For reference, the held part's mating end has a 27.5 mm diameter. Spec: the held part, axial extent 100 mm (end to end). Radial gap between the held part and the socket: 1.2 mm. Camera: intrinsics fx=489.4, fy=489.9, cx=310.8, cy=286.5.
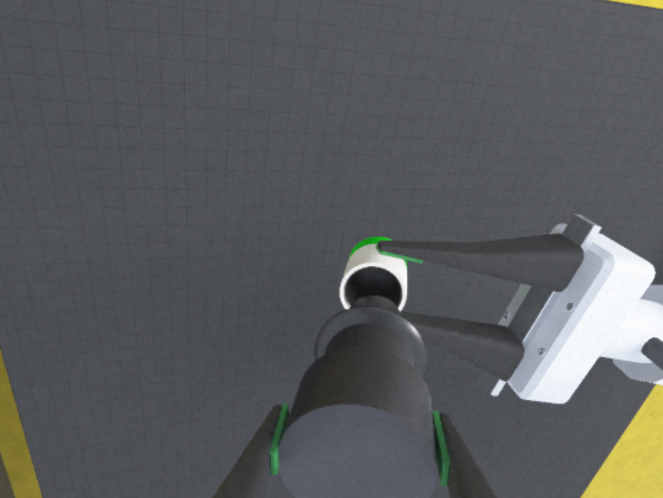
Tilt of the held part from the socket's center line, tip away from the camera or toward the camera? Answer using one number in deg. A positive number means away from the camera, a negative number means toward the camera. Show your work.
If it were straight, the held part would be seen about 28° from end-on
It's seen about 28° from end-on
Its rear end leans 28 - 28 = 0°
So: 0

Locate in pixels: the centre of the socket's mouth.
(372, 293)

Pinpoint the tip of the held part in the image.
(374, 319)

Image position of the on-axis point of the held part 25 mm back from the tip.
(370, 345)

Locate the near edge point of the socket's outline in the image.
(376, 268)

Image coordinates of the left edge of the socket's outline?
(345, 289)

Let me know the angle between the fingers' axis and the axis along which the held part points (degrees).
5 degrees

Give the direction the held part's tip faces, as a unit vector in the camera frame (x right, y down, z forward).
[0.18, -0.40, 0.90]

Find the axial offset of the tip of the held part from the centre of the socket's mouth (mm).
25.3 mm

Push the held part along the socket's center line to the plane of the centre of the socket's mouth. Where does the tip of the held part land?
(376, 297)

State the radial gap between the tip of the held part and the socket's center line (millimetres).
3.2 mm
